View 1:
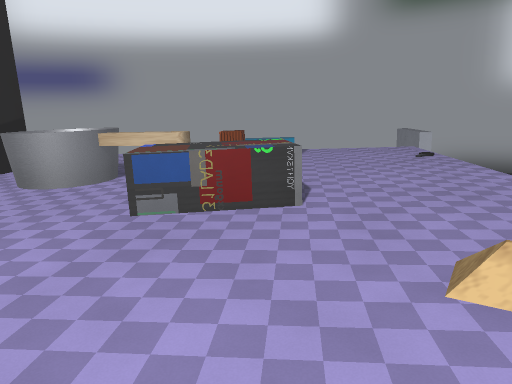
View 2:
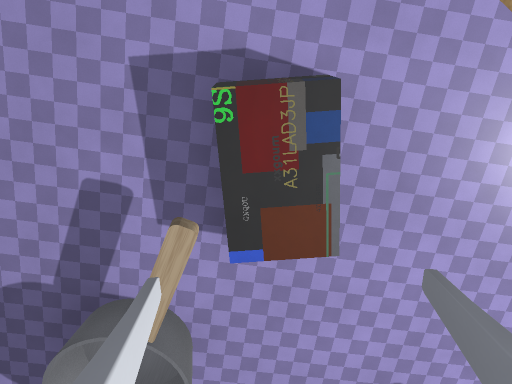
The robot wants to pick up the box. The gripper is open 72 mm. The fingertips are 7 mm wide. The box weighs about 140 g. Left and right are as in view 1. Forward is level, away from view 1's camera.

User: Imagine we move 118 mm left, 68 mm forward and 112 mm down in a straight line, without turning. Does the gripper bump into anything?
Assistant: No.
